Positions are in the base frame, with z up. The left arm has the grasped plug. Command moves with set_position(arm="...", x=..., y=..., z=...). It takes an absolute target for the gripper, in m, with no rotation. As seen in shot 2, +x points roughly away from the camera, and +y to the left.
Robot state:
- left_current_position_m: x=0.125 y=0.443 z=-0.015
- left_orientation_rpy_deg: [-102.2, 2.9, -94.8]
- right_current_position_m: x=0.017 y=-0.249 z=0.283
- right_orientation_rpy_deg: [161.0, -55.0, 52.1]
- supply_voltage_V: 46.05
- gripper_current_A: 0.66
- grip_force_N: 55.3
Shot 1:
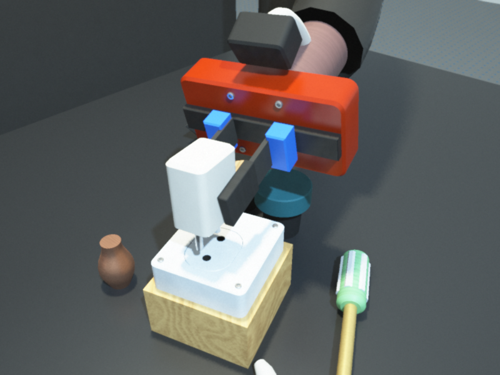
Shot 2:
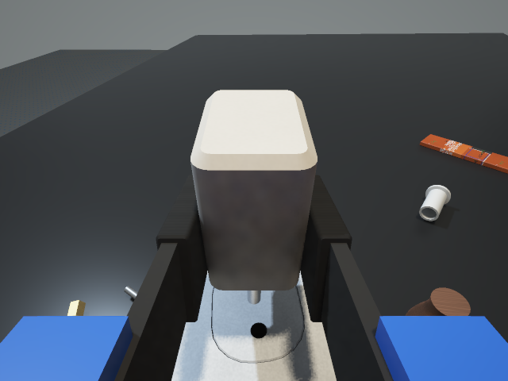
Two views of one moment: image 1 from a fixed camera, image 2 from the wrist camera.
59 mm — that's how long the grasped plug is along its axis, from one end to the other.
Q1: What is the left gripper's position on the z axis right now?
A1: -0.015 m
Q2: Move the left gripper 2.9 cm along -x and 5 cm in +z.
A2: set_position(arm="left", x=0.096, y=0.443, z=0.035)
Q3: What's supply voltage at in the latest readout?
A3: 46.05 V
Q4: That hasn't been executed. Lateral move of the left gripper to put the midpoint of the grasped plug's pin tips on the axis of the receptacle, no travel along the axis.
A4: set_position(arm="left", x=0.120, y=0.443, z=-0.015)
